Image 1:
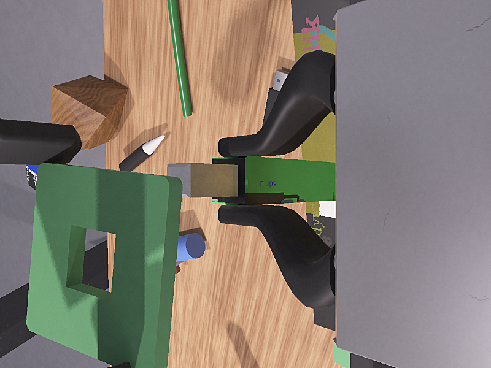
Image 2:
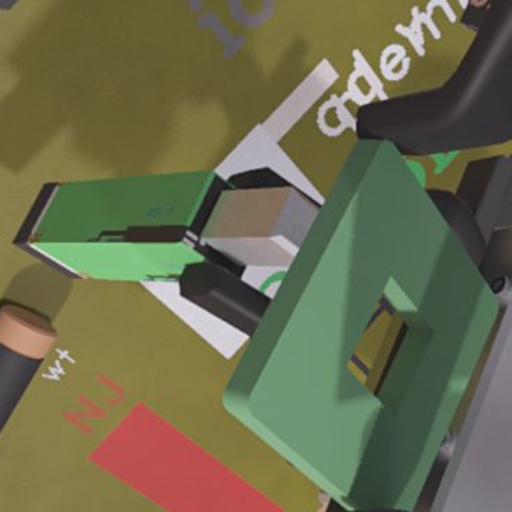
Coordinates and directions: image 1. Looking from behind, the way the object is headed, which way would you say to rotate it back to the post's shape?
Counterclockwise.

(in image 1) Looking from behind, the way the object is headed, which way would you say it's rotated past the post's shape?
Clockwise.

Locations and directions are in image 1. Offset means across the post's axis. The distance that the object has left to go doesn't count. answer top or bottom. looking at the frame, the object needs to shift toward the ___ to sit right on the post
top

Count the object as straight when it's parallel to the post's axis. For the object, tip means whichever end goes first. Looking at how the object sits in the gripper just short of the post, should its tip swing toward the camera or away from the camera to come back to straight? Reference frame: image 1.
Its tip should swing 10° toward the camera.

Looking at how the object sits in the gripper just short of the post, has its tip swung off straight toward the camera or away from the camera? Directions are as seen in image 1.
Its tip has swung 10° away from the camera.

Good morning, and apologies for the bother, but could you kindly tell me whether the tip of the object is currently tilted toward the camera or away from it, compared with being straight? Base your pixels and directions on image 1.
Away

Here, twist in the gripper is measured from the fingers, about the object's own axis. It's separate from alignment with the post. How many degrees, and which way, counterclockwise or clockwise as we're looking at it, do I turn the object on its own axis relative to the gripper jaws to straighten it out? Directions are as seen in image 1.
30 degrees counterclockwise

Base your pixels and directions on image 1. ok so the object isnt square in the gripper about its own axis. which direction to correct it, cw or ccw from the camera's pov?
ccw
